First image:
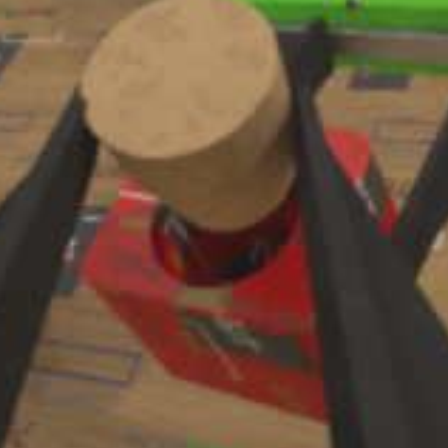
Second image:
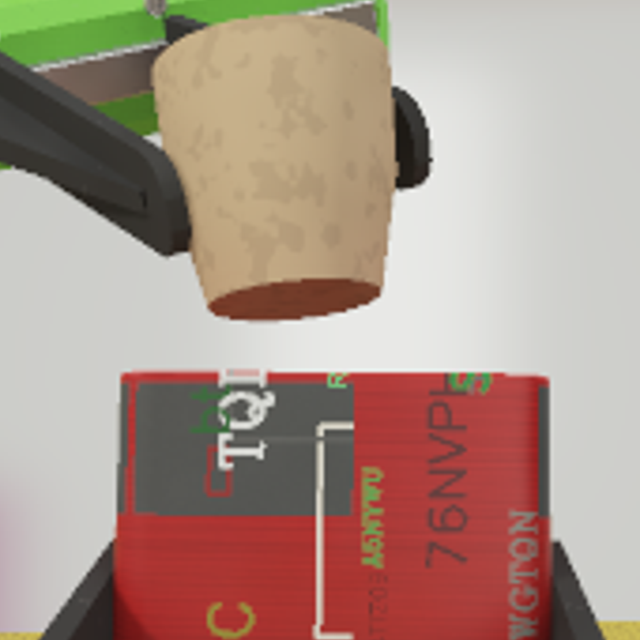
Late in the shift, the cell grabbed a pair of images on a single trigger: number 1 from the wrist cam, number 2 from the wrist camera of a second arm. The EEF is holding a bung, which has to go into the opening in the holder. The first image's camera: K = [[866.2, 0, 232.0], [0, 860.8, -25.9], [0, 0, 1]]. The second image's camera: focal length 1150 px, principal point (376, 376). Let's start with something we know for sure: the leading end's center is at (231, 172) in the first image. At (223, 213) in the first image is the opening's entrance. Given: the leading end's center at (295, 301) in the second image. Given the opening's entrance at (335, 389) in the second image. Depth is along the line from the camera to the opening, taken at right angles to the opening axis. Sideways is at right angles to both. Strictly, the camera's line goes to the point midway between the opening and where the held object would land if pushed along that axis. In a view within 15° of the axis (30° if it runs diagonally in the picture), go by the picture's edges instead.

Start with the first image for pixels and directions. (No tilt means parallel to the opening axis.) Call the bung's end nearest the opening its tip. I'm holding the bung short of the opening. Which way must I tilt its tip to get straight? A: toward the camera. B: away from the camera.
A

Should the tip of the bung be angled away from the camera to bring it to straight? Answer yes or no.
no

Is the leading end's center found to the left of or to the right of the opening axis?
right
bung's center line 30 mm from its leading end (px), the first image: (179, 72)
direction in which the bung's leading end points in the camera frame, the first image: [0.26, 0.67, 0.69]
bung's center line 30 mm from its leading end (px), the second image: (272, 78)
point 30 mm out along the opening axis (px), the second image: (338, 159)
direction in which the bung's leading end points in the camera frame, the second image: [0.11, 0.98, -0.16]
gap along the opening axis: 10.9 mm
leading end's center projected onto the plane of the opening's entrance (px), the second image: (294, 387)
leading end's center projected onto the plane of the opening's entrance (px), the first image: (252, 207)
